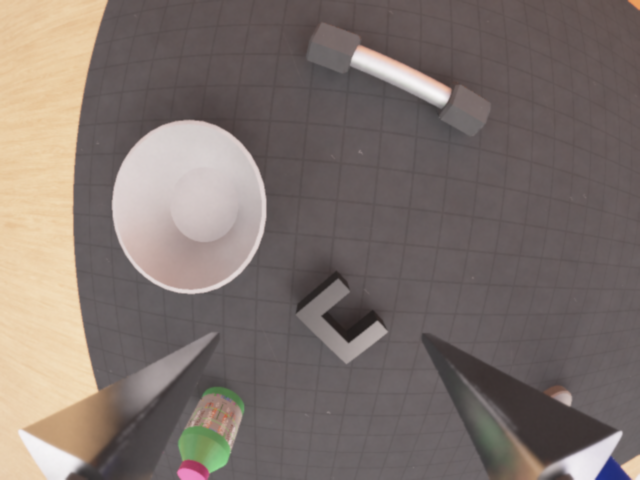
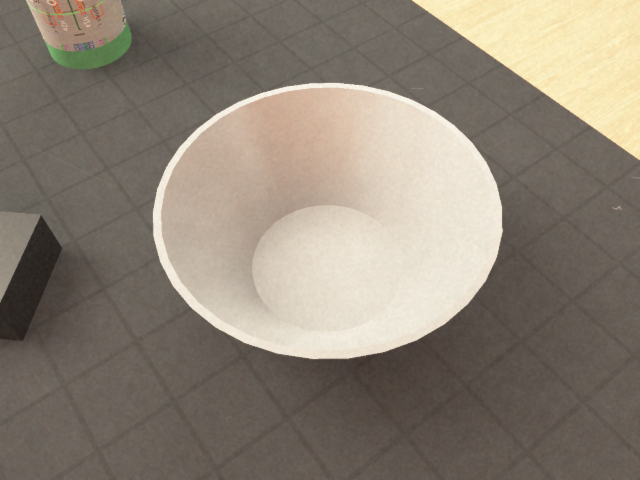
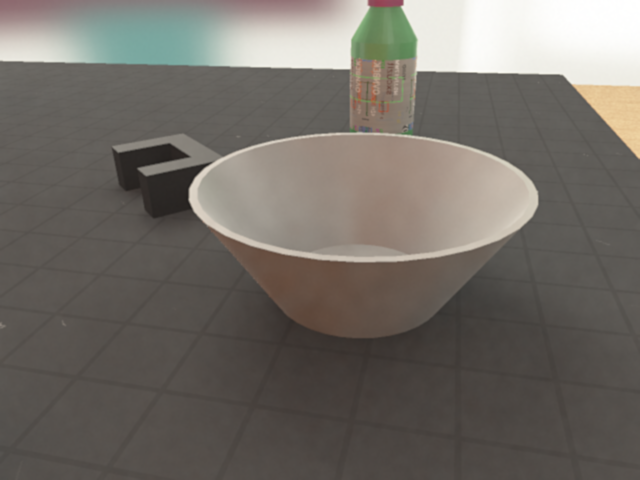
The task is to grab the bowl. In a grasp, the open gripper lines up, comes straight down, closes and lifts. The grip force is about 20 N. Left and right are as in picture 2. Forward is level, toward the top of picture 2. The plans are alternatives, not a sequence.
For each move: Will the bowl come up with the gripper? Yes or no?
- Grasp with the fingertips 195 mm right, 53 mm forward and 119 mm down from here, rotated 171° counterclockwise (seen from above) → No
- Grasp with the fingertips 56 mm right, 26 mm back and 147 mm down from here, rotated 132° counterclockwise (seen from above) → No
